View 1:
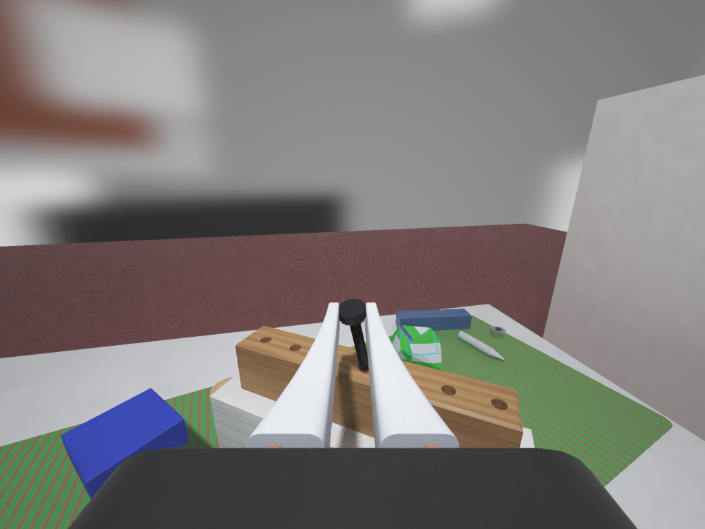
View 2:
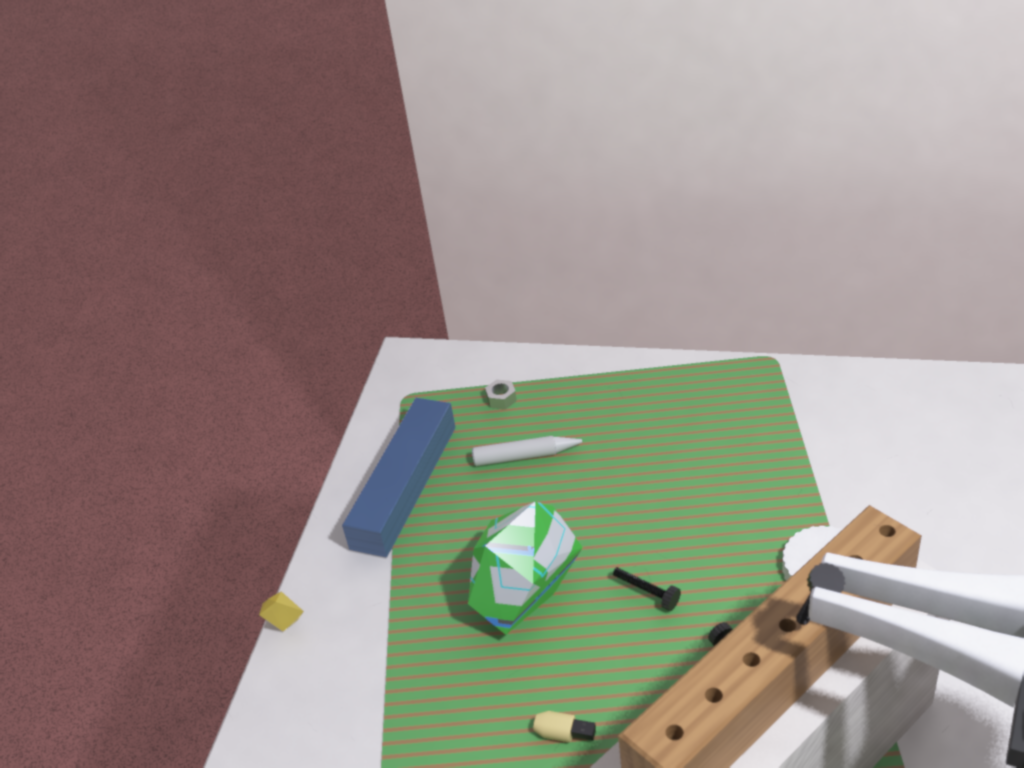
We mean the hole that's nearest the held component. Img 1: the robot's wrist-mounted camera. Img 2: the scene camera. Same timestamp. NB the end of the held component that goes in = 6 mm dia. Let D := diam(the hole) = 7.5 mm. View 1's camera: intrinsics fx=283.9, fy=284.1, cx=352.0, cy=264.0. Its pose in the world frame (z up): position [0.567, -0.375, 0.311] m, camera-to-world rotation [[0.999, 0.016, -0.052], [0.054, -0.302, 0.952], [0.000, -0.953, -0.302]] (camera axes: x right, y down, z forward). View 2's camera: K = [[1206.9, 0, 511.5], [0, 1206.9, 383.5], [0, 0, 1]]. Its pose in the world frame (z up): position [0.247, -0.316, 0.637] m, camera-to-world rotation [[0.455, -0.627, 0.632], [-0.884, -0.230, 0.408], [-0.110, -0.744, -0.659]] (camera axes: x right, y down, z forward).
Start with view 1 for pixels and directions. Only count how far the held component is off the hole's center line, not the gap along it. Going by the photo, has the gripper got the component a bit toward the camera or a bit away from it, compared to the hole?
A bit toward the camera, 6.1 mm.
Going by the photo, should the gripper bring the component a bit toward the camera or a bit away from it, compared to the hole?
A bit away from the camera, 6.1 mm.
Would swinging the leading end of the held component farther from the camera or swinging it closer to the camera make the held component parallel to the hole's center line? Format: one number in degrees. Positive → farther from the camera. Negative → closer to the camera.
-15
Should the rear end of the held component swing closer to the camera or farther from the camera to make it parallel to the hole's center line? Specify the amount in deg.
15° farther
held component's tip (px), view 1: x=364, y=363
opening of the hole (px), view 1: x=363, y=366
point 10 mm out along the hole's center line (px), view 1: x=363, y=352
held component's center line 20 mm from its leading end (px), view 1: x=358, y=338
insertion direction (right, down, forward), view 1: [0.00, 0.95, 0.30]
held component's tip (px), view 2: x=802, y=619
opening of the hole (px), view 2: x=787, y=625
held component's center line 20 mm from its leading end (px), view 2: x=814, y=600
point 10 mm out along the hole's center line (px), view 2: x=788, y=611
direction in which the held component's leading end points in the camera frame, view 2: [-0.04, 0.55, 0.83]
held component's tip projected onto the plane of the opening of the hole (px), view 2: x=801, y=629
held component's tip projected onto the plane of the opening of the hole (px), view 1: x=363, y=373
